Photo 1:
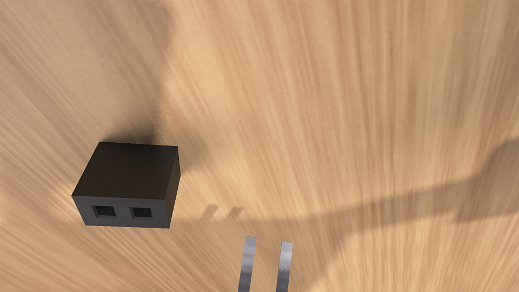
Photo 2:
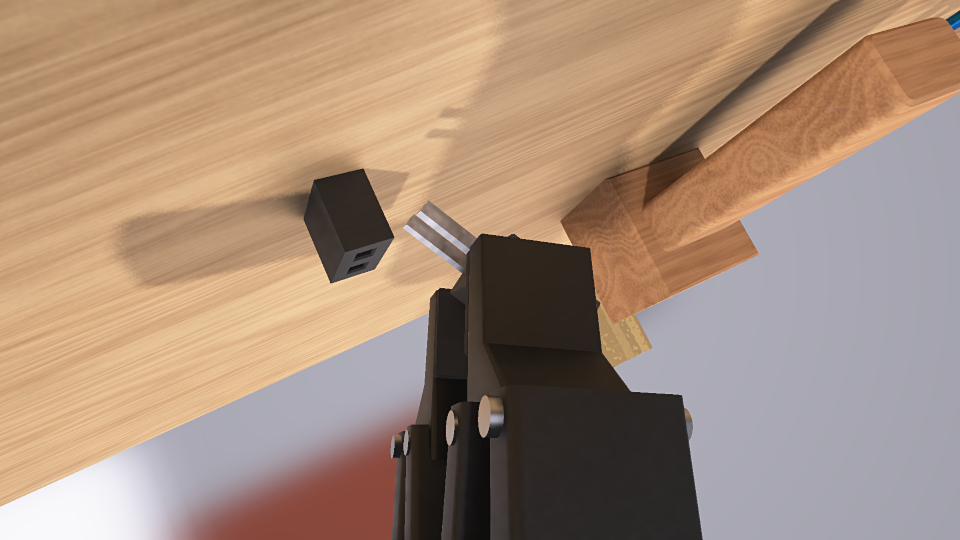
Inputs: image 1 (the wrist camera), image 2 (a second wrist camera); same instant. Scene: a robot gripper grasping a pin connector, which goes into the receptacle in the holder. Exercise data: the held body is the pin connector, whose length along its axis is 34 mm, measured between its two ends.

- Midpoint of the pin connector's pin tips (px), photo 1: [269, 239]
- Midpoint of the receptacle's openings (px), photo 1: [123, 213]
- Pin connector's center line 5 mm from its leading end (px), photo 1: [266, 263]
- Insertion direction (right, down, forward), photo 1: [-0.02, -0.68, 0.73]
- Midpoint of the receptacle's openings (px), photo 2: [361, 261]
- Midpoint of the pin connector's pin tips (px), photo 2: [415, 214]
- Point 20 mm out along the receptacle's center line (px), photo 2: [397, 345]
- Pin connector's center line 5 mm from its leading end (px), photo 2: [438, 232]
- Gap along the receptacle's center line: 4.6 mm
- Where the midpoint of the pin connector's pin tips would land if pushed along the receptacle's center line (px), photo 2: [404, 191]
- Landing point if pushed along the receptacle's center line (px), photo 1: [268, 221]
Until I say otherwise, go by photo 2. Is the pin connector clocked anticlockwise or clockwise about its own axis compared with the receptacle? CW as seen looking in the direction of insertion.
Anticlockwise
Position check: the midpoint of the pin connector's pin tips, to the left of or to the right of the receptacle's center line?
Right
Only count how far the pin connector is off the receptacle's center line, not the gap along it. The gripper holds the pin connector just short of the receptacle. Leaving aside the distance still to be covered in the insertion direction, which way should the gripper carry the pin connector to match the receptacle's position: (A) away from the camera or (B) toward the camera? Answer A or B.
A
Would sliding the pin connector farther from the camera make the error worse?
No
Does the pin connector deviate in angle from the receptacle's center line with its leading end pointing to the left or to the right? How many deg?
Left, 29 degrees
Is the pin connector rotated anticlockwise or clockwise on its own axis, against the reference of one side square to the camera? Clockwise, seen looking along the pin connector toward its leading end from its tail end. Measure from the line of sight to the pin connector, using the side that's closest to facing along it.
Clockwise
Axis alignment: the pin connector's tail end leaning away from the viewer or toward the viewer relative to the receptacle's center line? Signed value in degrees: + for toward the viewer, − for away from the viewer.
-20
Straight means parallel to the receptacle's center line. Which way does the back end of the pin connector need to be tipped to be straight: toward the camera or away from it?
The back end needs to be tipped toward the camera.
